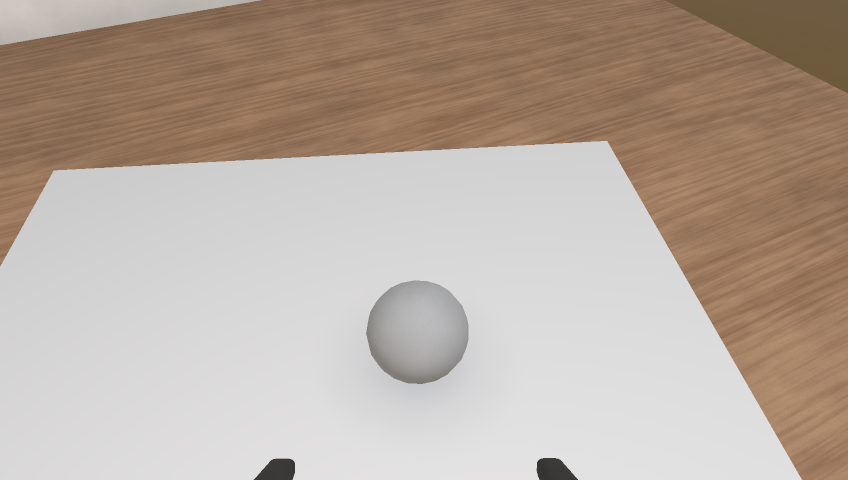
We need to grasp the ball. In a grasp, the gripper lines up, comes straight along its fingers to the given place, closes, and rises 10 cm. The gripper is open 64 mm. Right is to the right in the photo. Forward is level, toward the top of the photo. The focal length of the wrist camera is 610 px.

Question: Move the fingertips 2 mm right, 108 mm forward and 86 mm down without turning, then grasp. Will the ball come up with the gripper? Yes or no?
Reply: No

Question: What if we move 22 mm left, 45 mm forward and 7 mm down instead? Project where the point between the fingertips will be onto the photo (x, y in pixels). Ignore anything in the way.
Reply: (349, 343)

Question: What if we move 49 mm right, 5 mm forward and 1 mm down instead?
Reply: (595, 451)
